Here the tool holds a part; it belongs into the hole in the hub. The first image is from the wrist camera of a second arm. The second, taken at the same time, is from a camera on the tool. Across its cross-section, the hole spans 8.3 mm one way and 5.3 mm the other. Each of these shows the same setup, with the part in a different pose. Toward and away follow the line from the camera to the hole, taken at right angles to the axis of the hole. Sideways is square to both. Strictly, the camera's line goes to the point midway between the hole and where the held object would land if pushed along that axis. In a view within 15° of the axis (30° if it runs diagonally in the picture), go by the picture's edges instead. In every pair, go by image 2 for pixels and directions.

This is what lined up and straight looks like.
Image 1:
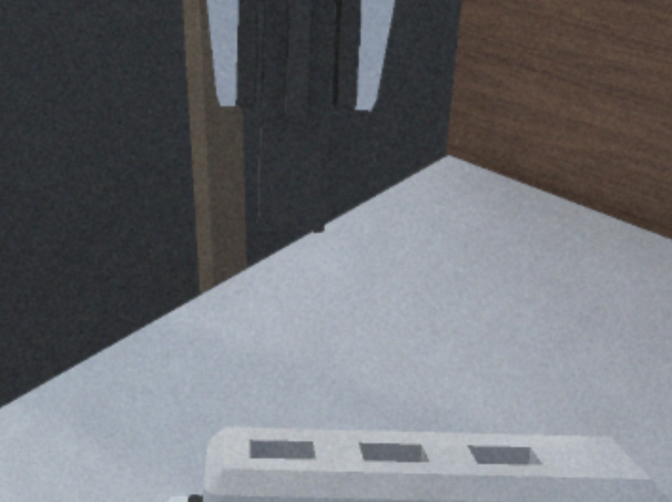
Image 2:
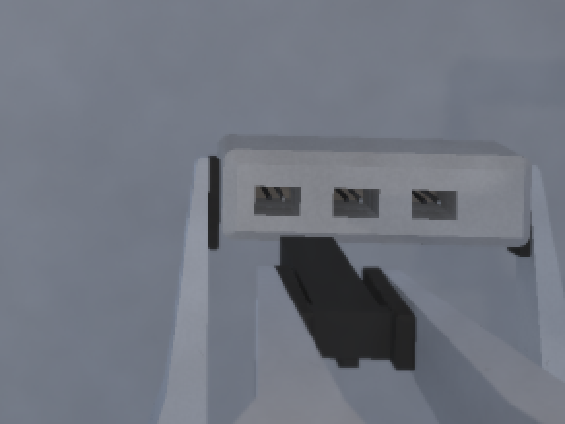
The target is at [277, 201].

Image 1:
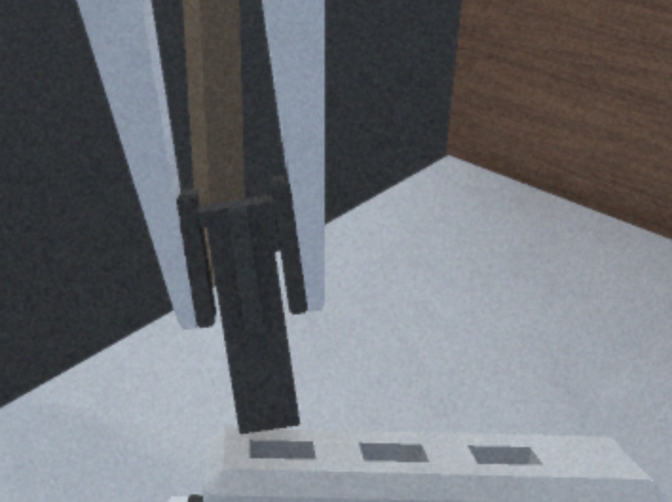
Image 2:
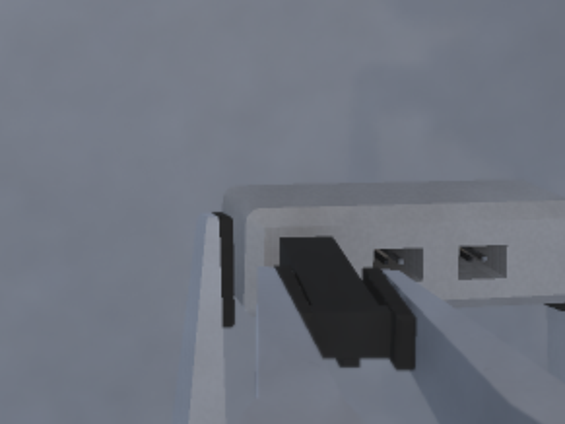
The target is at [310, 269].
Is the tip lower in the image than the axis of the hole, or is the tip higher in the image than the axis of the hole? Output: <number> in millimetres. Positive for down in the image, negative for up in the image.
-3.3
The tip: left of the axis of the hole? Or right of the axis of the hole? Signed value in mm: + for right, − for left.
-1.6
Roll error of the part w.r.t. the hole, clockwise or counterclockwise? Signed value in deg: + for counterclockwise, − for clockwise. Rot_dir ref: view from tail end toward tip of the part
2
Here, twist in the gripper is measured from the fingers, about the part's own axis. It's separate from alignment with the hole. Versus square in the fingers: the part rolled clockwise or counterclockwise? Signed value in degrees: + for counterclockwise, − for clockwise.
2
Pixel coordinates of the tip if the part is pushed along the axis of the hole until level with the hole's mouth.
[300, 248]

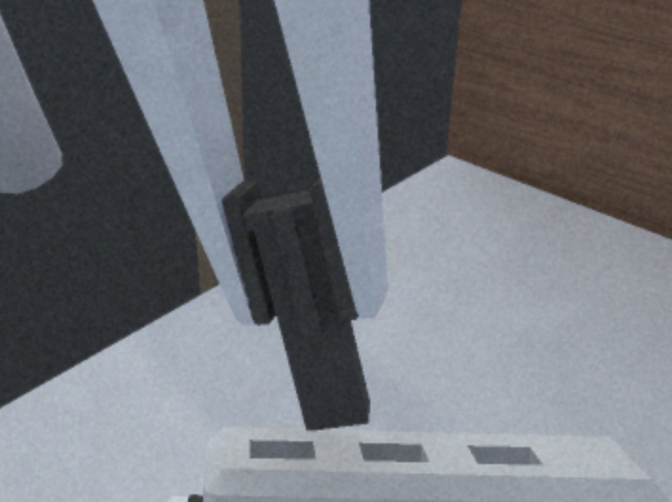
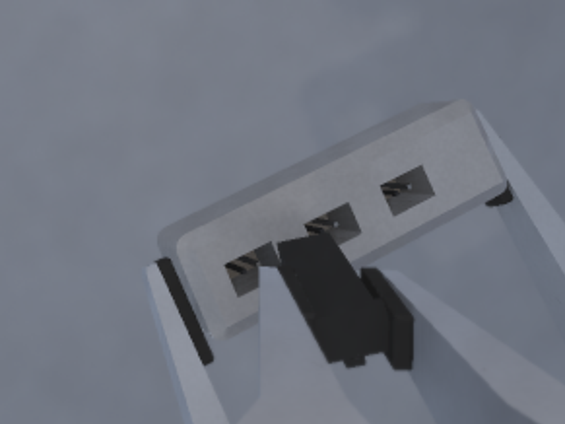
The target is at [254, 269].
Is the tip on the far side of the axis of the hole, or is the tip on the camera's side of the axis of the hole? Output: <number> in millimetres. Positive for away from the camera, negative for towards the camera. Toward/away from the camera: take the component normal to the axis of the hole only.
5.4
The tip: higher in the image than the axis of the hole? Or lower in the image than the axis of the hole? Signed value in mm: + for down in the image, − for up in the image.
-4.7
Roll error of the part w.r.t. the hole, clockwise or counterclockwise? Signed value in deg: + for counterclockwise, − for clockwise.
-10
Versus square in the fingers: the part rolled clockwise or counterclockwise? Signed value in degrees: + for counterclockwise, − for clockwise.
13
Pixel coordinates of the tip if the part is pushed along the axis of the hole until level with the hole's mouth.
[294, 249]

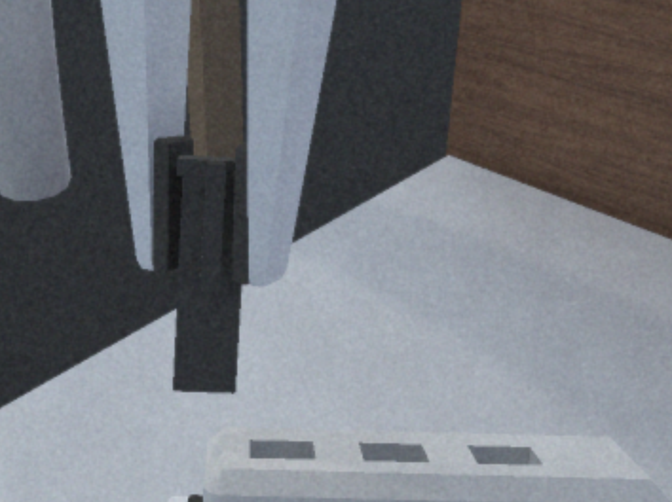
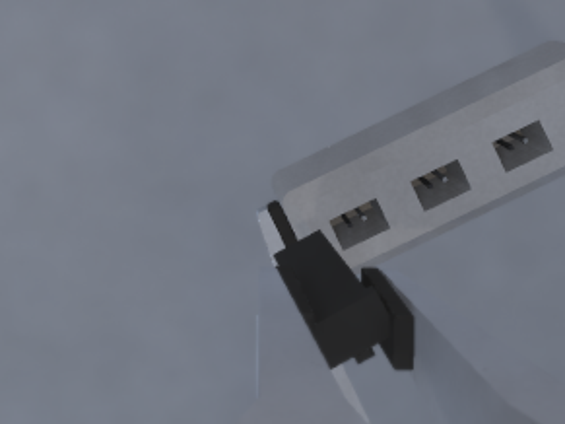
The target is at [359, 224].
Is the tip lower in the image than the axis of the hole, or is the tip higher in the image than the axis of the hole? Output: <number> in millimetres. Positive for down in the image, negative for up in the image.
2.6
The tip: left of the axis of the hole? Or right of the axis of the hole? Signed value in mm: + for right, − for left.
-10.1
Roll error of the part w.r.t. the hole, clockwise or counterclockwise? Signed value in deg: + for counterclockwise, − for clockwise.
2
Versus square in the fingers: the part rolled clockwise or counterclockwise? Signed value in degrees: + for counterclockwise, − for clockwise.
30
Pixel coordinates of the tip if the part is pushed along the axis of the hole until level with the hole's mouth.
[295, 240]

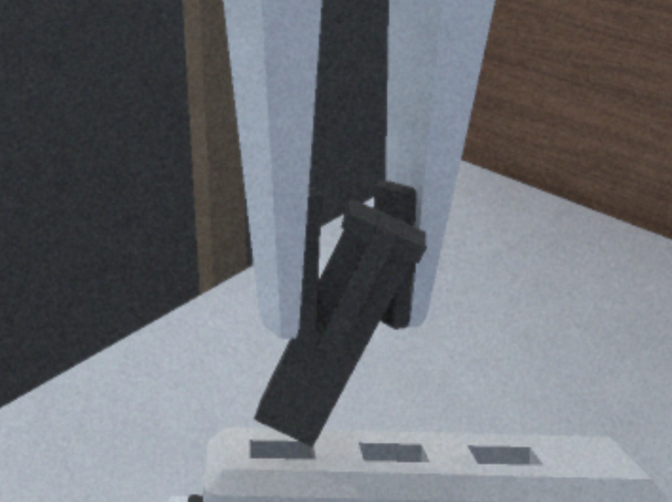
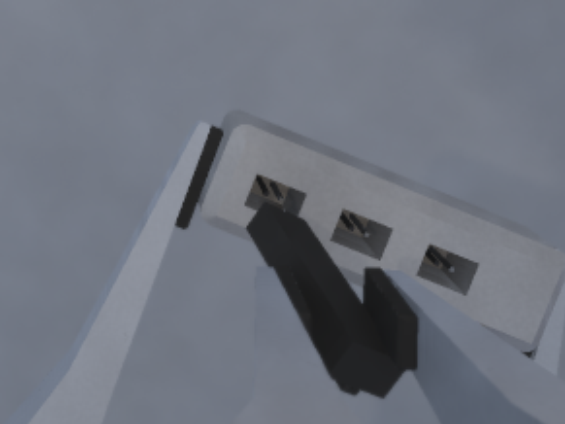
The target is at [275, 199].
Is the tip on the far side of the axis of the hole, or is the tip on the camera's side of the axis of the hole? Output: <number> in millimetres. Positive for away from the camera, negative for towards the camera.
1.6
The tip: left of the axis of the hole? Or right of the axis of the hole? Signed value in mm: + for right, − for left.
-1.7
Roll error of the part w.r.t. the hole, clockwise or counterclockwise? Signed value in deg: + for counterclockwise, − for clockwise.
-9
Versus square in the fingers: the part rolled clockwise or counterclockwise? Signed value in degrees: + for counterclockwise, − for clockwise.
-32
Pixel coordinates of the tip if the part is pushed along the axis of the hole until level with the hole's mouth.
[270, 214]
